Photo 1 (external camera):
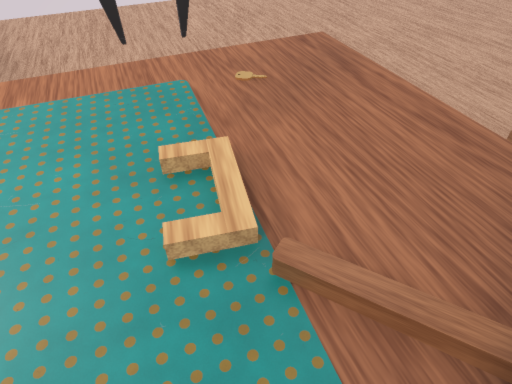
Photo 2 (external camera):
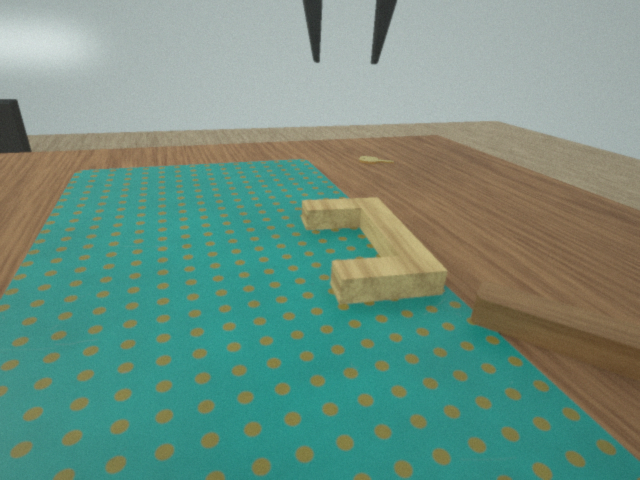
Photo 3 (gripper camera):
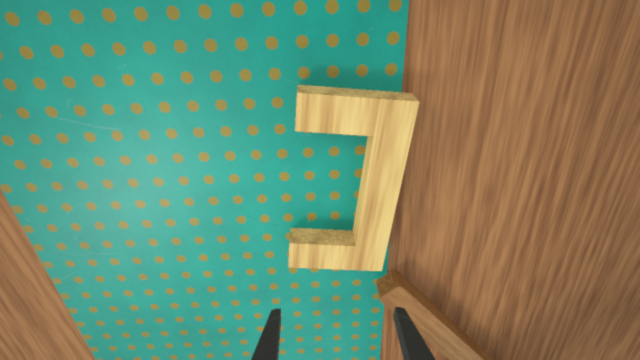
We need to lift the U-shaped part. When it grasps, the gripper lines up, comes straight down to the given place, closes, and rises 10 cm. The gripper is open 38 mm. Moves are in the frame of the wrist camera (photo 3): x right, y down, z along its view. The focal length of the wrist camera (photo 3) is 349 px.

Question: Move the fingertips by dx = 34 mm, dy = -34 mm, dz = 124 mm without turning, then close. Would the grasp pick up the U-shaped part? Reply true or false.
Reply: true
